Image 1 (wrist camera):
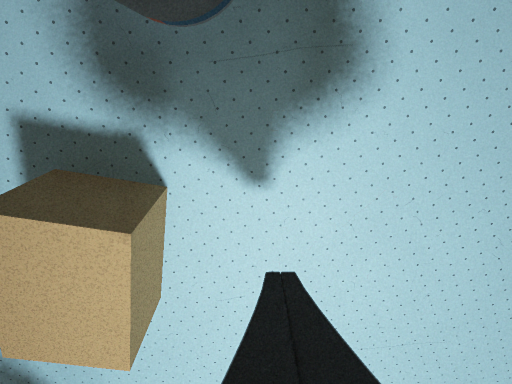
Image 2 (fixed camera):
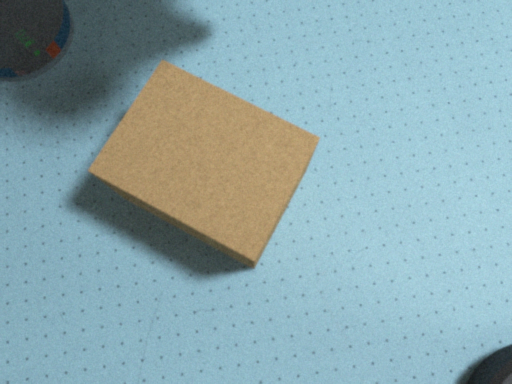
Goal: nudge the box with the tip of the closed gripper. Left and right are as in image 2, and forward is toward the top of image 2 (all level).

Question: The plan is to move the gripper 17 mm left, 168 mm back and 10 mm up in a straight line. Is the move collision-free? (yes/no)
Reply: yes
